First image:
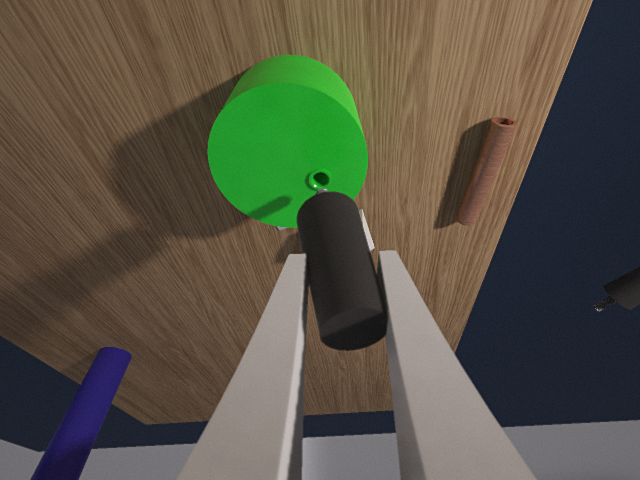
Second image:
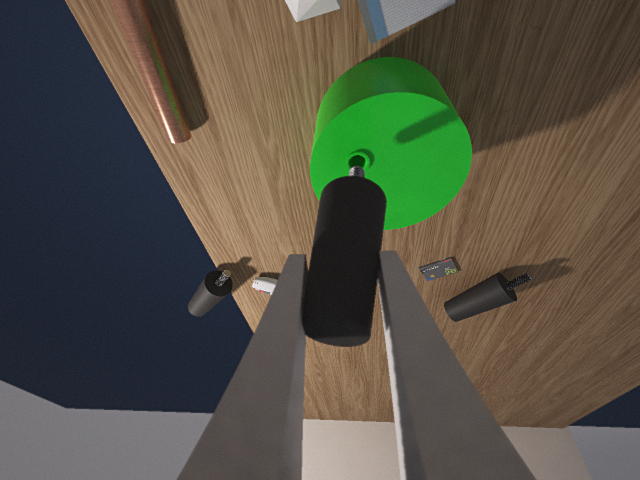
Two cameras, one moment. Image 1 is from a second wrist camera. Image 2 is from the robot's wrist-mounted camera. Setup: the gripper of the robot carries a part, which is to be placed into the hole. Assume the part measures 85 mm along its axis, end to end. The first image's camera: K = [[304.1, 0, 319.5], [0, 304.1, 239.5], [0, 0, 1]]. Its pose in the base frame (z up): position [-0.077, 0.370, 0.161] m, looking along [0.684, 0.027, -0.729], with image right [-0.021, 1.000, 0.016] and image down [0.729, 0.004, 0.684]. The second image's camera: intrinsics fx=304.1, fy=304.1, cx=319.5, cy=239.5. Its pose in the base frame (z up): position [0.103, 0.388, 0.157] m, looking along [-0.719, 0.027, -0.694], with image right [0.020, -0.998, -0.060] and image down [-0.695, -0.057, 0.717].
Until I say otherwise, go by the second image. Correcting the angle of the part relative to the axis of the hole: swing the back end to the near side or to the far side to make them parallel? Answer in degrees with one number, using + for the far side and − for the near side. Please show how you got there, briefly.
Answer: Tip at (357, 172)
50 mm back along its center line: (346, 249)
If it were straight, that would be at (360, 244)
The difference has a component of 4.5 px to the far side
At about 1.73 px/mm, that's 4.5 / 1.73 = 2.6 mm
Its back end leans asin(2.6 / 50) = 3° that way, so its tip points to the near side
Answer: -3

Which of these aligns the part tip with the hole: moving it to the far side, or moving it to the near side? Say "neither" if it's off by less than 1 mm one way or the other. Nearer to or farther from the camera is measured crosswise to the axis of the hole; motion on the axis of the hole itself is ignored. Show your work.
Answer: The second image: tip at (357, 172), hole at (357, 163)
The first image: tip at (322, 194), hole at (320, 180)
Let g be the gap along the axis, d the offset away from the second image's camera, and s the offset to the right in the second image
s ≈ -0.4 mm
In the second image it looks 4.5 mm out along the axis: 0.53 g + 0.85 d = 4.5
In the first image it looks 7.6 mm out along the axis: 0.53 g - 0.84 d + 0.08 s = 7.6
Solving: g = 11.5 mm, d = -1.9 mm
Answer: Far side

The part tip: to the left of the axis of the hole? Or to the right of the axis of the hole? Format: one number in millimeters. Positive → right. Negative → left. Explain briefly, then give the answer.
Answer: Tip at (357, 172), hole at (357, 163)
Gap along the axis ≈ 11.5 mm
Pushed straight in, it lands at (356, 160)
Its miss has a component of 0.8 px left
Scale that way ≈ 1.9 px/mm
Offset = 0.8 / 1.9 = 0.4 mm
Answer: -0.4

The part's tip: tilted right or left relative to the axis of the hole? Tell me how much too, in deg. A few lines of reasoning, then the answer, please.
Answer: Tip at (357, 172)
50 mm back along its center line: (346, 249)
If it were straight, that would be at (360, 244)
The difference has a component of 14.3 px left
At about 2.55 px/mm, that's 14.3 / 2.55 = 5.6 mm
Its back end leans asin(5.6 / 50) = 6° that way, so its tip points right
Answer: Right, 6°

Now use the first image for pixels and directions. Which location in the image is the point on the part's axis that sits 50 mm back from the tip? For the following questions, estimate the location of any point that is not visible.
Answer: (337, 257)

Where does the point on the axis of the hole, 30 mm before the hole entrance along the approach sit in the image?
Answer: (321, 213)

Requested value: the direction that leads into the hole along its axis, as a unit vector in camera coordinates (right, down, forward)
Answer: [-0.02, -0.68, 0.73]

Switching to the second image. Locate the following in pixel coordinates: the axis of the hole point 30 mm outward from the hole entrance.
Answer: (359, 198)

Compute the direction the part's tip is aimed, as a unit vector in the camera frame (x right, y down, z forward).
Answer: [0.16, -0.75, 0.64]

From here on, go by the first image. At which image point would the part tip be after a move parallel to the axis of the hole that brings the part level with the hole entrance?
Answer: (321, 182)
